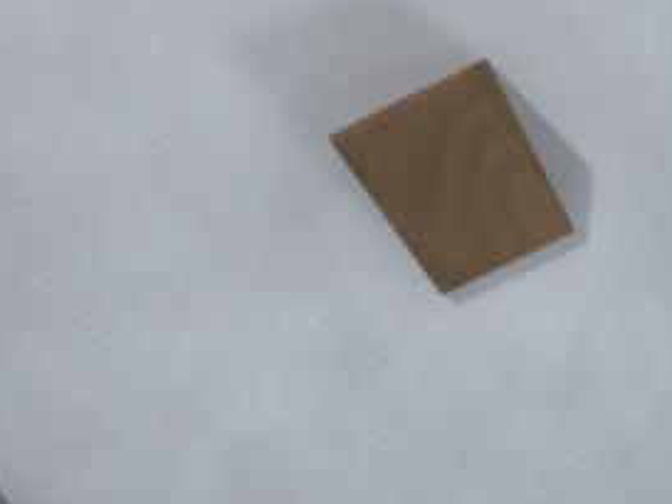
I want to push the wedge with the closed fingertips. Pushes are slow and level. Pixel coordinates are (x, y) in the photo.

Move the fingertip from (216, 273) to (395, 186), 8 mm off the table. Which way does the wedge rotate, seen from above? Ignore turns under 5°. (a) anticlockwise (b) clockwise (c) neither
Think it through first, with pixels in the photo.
In the photo, it goes mostly right.
The center of mass is at (447, 160).
The push's line passes through the center of mass.
Pushing right, through the center of mass, slides it with almost no turn.
Answer: c
